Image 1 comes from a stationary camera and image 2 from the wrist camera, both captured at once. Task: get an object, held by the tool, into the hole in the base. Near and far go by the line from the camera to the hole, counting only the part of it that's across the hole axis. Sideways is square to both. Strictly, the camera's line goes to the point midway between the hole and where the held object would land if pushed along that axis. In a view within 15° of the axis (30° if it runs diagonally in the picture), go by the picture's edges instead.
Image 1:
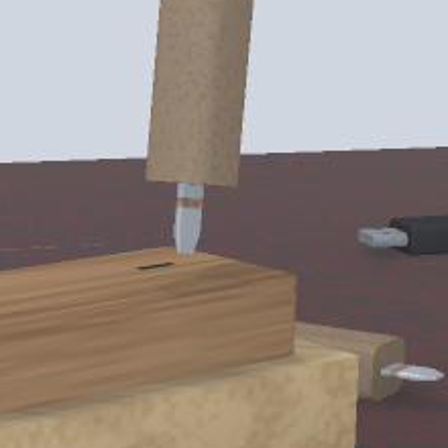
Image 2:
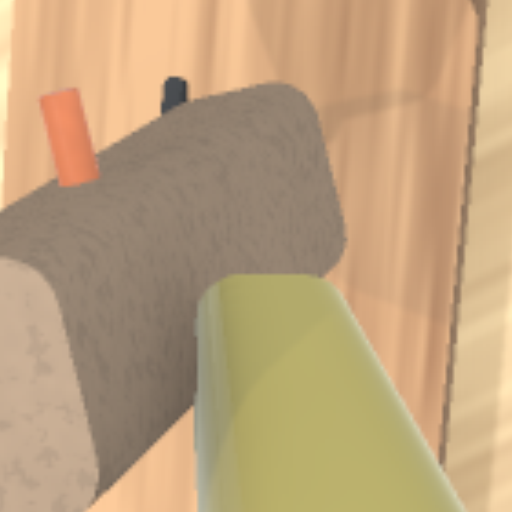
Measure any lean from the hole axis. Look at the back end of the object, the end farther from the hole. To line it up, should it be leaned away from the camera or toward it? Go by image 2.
Away

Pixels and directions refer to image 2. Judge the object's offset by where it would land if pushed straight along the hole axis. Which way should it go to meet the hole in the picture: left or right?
Left

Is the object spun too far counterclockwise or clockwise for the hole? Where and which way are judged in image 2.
Counterclockwise

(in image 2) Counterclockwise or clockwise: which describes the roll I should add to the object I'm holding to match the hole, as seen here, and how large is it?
Clockwise, 20°.

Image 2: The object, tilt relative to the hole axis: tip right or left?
Right

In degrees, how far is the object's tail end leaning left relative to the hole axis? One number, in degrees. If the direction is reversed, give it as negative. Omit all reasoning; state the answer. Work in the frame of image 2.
+7

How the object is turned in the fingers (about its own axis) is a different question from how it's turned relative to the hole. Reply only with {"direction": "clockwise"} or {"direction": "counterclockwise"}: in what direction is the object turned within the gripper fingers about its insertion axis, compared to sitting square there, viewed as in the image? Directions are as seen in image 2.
{"direction": "counterclockwise"}

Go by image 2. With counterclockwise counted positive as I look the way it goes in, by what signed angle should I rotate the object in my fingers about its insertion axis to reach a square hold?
-15°
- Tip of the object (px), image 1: (185, 253)
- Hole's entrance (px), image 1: (155, 266)
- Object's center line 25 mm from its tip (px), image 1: (205, 24)
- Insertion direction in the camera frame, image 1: [0.02, 0.96, 0.29]
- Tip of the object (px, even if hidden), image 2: (282, 165)
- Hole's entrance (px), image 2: (173, 126)
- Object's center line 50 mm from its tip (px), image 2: (20, 366)
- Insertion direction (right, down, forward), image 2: [0.16, -0.21, 0.96]
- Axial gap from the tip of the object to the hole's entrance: 2 mm
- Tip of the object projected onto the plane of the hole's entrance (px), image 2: (288, 150)
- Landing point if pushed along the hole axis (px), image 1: (184, 275)

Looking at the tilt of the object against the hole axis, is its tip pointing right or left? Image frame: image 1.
Left
